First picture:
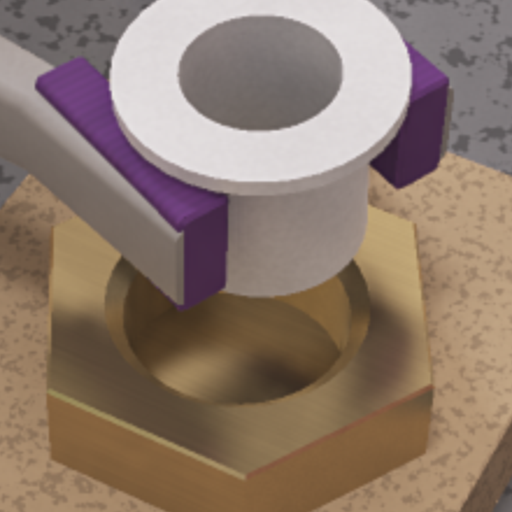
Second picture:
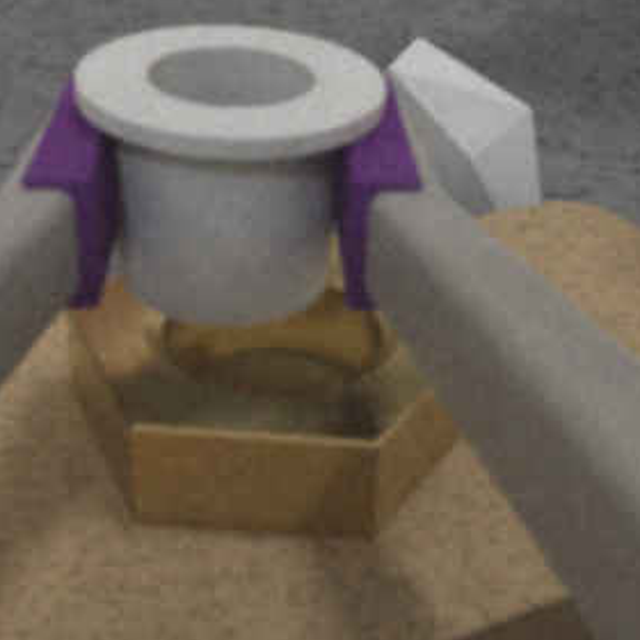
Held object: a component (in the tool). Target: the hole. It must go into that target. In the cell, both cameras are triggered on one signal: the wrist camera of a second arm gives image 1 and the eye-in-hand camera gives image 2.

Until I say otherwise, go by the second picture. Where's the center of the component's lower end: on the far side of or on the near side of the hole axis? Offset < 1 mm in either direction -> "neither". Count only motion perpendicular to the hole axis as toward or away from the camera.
Near side
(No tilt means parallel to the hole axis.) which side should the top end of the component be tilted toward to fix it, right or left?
left
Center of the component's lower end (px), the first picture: (263, 217)
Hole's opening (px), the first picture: (237, 302)
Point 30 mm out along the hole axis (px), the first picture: (243, 109)
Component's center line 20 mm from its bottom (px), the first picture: (260, 88)
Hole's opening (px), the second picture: (272, 317)
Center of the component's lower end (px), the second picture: (223, 266)
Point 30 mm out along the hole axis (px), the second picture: (275, 69)
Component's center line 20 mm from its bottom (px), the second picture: (230, 96)
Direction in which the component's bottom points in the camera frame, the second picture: [-0.05, 0.90, 0.43]
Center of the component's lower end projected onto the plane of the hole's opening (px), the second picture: (224, 329)
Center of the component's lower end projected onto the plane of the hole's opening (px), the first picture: (261, 266)
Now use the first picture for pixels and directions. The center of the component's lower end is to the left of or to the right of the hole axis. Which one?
Right
